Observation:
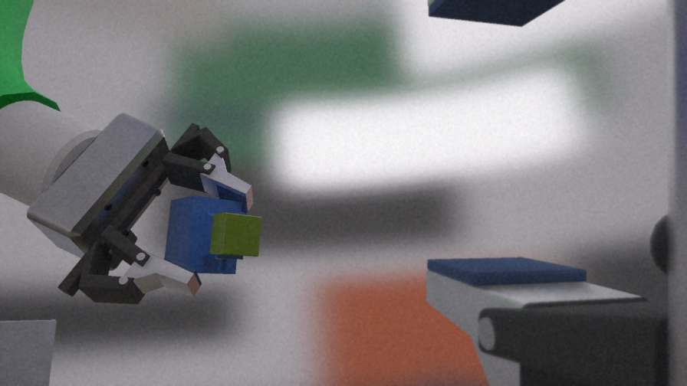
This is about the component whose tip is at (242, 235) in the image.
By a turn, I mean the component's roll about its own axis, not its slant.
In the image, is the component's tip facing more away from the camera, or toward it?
Toward
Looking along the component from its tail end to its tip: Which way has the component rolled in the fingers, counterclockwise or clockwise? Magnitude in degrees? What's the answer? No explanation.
31° clockwise
